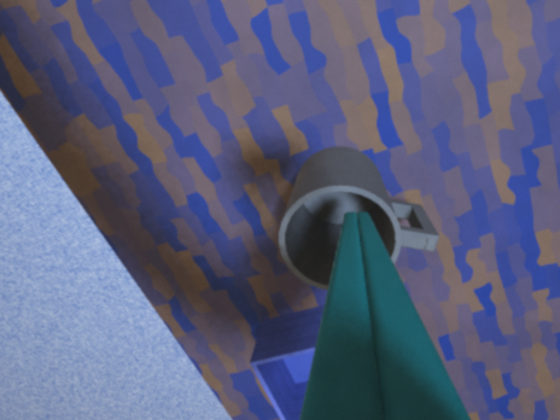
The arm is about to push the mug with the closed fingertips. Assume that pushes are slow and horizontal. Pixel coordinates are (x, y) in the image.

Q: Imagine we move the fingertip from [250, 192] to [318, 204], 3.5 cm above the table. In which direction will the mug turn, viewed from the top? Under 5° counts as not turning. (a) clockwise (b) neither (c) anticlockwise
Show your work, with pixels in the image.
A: In the image, it goes mostly right.
The center of mass is at [347, 207].
The push's line passes through the center of mass.
Pushing right, through the center of mass, slides it with almost no turn.
Answer: b
